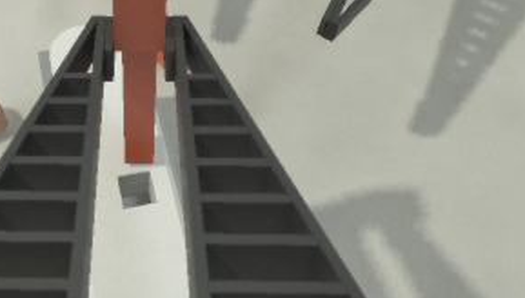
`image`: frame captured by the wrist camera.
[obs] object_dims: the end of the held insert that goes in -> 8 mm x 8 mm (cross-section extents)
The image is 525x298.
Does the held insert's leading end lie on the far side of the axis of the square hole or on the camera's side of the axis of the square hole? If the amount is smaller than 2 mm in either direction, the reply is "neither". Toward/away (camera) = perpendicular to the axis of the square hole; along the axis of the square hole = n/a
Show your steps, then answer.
Lower end at (139,150), square hole at (137,189)
Gap along the axis ≈ 1.6 mm
Pushed straight in, it lands at (139,153)
Its miss has a component of 35.9 px away from the camera
Scale that way ≈ 3.45 px/mm
Offset = 35.9 / 3.45 = 10.4 mm
Answer: far side
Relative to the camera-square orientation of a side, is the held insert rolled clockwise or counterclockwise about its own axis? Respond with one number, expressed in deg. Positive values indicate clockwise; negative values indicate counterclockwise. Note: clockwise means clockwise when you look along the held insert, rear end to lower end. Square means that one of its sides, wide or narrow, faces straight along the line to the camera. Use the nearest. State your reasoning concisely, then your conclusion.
Across its lower end, its midline runs from (124,150) to (153,150)
Square to the camera, that would run from (124,150) to (153,150)
So it's rolled about 0°
Answer: 0
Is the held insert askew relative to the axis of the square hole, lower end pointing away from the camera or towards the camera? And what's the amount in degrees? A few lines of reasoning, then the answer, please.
If it were straight, the held insert would be seen about 25° from end-on
It's seen about 30° from end-on
Its rear end leans 30 - 25 = 5° away from the camera, so its lower end points towards the camera
Answer: 5° towards
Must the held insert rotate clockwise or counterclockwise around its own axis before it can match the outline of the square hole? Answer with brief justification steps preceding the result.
Across its lower end, its midline runs from (124,150) to (153,150)
Matched to the square hole, that would run from (125,153) to (153,148)
So it's rolled about 12° clockwise
Answer: counterclockwise
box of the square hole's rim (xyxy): [117, 170, 157, 208]
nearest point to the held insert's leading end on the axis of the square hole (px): (137,186)
